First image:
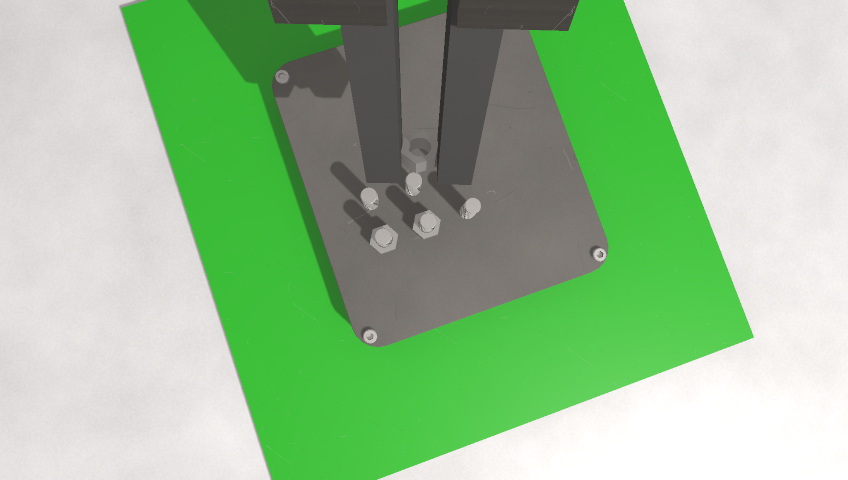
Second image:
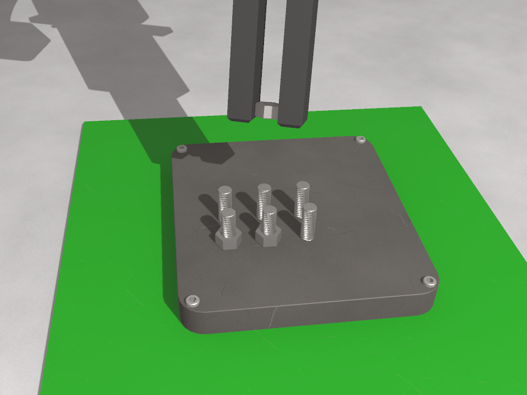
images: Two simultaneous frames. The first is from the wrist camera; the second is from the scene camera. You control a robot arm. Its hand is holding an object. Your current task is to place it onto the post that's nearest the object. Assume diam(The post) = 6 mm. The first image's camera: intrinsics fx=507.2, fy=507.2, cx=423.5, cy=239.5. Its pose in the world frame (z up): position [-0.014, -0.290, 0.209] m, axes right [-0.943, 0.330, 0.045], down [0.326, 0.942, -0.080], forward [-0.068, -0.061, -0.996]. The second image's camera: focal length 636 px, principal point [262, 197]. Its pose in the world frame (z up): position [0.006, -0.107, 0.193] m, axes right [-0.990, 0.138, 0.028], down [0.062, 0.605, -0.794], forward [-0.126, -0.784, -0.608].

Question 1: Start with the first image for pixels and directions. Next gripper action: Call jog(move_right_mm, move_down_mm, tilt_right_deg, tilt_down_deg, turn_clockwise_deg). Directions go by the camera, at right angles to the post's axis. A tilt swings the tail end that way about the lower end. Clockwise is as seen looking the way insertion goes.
jog(-0.7, -0.5, 0, 20, 0)
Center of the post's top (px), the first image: [413, 180]
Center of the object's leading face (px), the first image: [419, 157]
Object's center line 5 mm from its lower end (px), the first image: [419, 147]
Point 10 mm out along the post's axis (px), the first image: [414, 174]
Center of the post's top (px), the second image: [264, 187]
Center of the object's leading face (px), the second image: [268, 116]
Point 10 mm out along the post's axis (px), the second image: [265, 167]
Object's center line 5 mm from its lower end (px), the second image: [269, 104]
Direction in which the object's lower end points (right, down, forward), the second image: [-0.09, 0.95, 0.30]
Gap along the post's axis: 34.7 mm
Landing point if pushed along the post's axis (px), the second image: [265, 188]
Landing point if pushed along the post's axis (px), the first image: [415, 181]
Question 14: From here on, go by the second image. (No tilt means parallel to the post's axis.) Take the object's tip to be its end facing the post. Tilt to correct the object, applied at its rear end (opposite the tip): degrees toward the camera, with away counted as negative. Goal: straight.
20°
